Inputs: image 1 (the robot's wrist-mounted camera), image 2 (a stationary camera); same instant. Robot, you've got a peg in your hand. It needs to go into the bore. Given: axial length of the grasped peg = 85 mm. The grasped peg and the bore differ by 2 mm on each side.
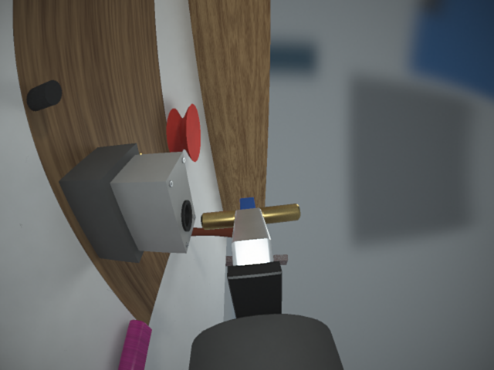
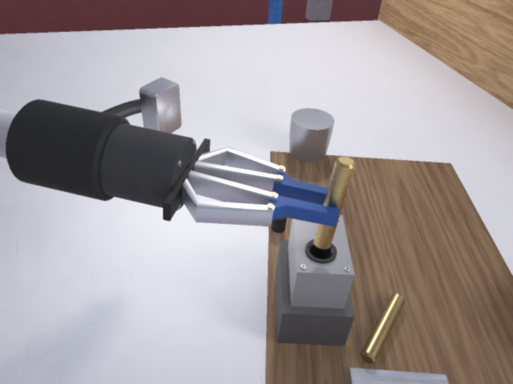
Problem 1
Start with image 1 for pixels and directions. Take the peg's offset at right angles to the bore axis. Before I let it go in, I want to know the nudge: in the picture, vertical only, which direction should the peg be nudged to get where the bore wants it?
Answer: Up
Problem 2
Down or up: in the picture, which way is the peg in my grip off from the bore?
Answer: down
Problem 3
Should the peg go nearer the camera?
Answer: Yes
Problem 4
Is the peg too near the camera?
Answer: No
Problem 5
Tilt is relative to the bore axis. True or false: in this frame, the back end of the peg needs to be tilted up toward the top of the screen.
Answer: False
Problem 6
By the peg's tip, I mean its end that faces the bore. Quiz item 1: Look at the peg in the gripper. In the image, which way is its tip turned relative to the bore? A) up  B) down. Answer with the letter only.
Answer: B
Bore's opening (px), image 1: (188, 215)
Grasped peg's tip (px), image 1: (202, 221)
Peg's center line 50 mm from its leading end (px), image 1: (259, 216)
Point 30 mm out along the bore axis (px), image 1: (222, 215)
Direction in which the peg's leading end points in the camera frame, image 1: [-0.99, 0.10, -0.01]
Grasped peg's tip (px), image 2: (321, 244)
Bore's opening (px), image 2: (321, 249)
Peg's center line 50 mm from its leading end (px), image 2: (335, 198)
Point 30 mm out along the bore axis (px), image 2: (326, 225)
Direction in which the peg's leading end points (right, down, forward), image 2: [-0.12, 0.80, 0.59]
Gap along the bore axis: 12.0 mm
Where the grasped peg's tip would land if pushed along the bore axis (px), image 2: (319, 254)
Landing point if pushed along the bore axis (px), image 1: (189, 221)
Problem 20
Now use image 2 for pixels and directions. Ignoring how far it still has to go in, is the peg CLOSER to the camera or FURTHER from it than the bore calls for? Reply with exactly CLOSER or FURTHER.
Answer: CLOSER
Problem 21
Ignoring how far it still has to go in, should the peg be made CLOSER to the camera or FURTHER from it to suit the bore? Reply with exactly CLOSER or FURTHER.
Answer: FURTHER
